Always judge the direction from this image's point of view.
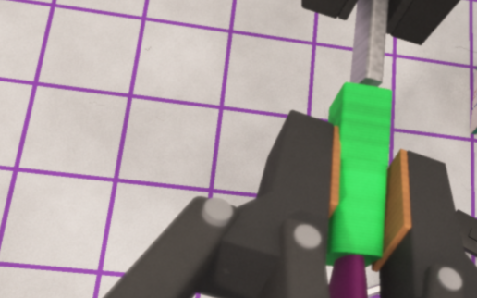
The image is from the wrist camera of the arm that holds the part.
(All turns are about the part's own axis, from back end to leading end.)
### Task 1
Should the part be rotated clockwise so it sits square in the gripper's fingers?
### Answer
Yes
